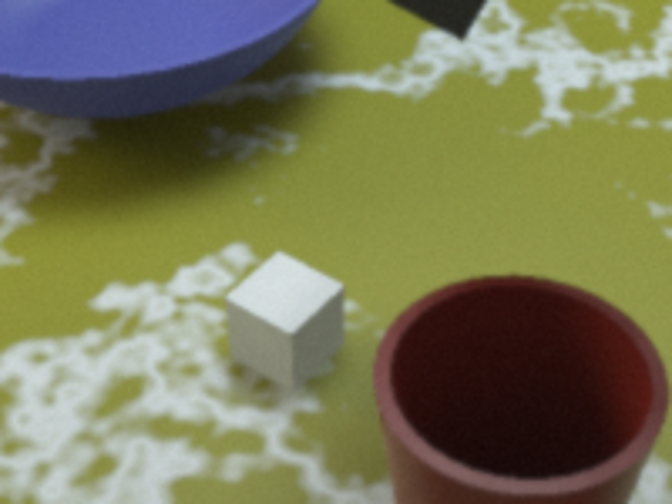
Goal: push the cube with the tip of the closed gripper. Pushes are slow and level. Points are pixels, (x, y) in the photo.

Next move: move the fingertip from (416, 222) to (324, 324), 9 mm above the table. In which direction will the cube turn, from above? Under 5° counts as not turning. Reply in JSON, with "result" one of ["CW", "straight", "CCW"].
{"result": "CW"}
